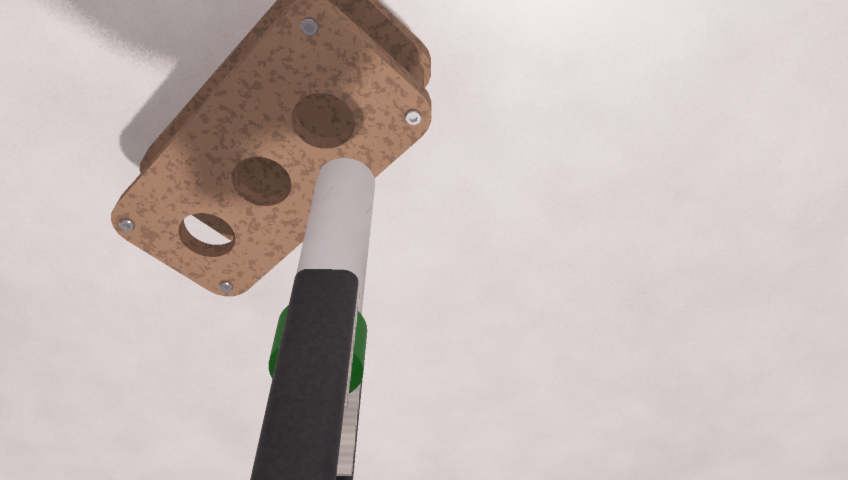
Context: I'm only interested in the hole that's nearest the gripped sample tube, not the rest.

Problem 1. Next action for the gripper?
Move the gripped sample tube 7.9 mm to the left and 1.5 mm nearer to the camera. Then guide it straight in.
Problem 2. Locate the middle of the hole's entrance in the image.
(323, 121)
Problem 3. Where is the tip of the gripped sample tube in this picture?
(346, 180)
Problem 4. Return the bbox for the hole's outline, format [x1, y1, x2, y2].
[291, 93, 354, 148]
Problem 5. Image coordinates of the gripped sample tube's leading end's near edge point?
(351, 158)
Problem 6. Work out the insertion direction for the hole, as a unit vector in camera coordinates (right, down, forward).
[0.00, -0.63, 0.78]
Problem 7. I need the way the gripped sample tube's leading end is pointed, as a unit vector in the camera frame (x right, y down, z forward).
[0.00, -0.63, 0.78]
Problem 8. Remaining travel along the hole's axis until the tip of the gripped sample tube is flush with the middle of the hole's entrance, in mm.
20.3 mm
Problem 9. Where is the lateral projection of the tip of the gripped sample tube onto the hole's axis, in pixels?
(312, 167)
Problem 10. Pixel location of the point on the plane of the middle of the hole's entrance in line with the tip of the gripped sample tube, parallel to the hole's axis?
(354, 133)
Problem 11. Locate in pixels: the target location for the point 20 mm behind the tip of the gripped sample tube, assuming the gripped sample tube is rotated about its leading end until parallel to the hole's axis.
(337, 235)
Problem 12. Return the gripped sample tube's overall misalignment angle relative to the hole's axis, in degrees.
0
